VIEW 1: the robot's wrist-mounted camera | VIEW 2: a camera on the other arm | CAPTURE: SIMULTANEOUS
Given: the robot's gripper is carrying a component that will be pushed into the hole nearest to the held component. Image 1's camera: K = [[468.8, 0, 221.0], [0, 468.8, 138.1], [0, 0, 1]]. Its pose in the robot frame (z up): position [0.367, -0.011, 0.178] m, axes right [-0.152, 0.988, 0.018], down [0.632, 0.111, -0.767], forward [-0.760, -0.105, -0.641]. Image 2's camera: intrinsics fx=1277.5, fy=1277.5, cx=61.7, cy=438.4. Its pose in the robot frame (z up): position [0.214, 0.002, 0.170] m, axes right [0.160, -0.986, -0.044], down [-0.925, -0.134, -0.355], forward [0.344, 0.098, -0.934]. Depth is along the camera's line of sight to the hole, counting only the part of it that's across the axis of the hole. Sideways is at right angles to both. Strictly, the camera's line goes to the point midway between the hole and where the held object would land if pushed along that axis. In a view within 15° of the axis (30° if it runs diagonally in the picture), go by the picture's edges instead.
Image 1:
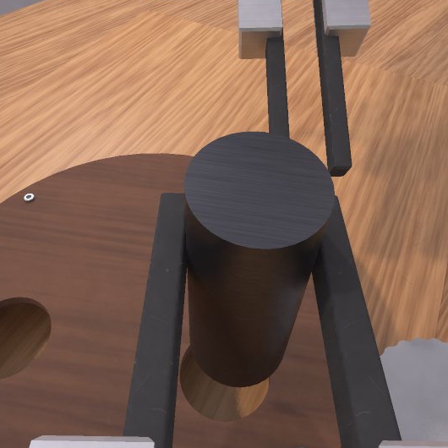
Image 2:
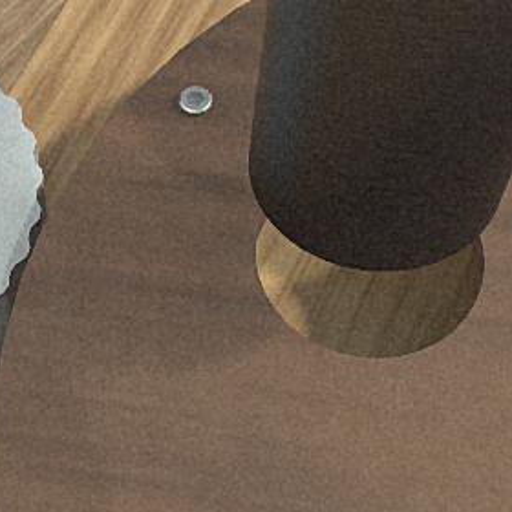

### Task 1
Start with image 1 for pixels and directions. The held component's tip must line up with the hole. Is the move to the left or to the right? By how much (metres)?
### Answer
0.003 m left
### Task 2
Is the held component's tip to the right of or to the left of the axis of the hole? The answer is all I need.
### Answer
Right
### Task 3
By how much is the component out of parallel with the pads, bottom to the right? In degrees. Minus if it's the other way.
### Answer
-1.3
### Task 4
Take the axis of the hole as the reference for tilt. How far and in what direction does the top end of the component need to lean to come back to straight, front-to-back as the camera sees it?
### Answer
5.0° away from the camera
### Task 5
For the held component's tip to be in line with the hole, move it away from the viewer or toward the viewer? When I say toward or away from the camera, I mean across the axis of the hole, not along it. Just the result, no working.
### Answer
Toward
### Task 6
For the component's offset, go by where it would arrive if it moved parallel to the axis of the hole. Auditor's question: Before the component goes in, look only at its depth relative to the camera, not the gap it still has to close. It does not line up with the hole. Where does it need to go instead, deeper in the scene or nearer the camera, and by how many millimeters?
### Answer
Nearer the camera, 1 mm
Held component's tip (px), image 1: (237, 335)
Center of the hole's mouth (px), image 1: (224, 371)
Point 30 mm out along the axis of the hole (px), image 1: (227, 324)
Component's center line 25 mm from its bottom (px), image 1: (243, 295)
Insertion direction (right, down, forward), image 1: [-0.02, 0.77, 0.64]
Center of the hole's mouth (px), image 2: (369, 255)
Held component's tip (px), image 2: (375, 165)
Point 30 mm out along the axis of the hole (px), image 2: (419, 118)
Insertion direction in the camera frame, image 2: [0.04, 0.35, 0.93]
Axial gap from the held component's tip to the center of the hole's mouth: 0.022 m
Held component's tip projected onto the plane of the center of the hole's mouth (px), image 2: (343, 261)
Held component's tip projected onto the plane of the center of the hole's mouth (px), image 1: (235, 369)
